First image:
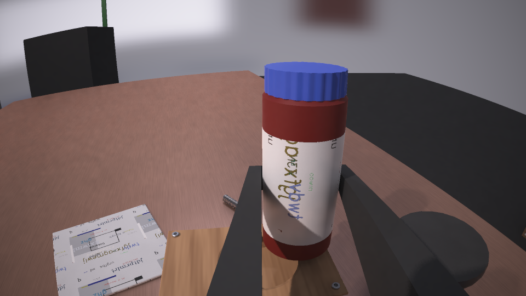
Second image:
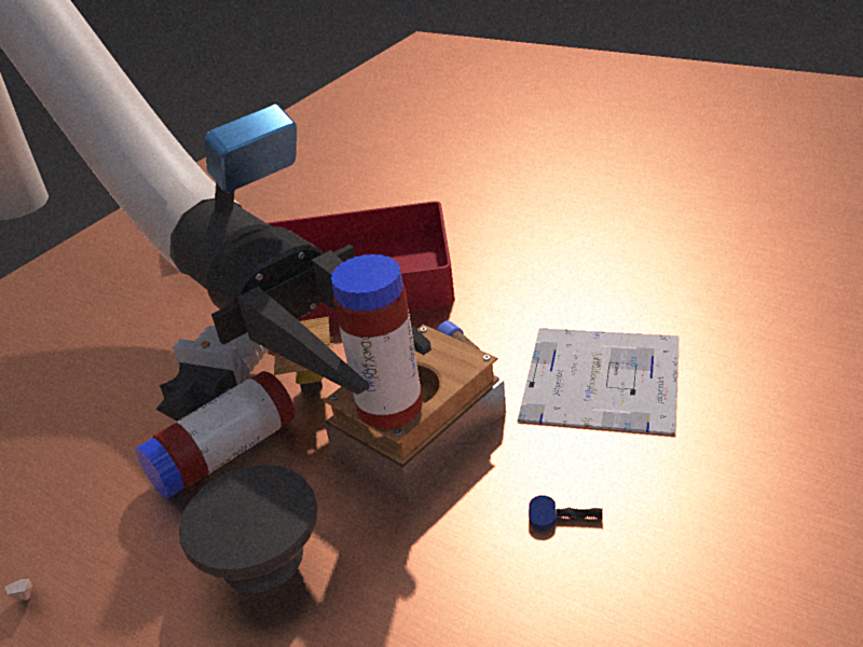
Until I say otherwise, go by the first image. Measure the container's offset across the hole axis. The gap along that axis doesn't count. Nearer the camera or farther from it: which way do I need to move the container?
Nearer the camera.
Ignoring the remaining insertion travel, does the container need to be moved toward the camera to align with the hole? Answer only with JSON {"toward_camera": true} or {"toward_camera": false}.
{"toward_camera": true}
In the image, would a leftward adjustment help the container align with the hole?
Yes
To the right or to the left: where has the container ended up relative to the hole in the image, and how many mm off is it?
To the right, 22 mm
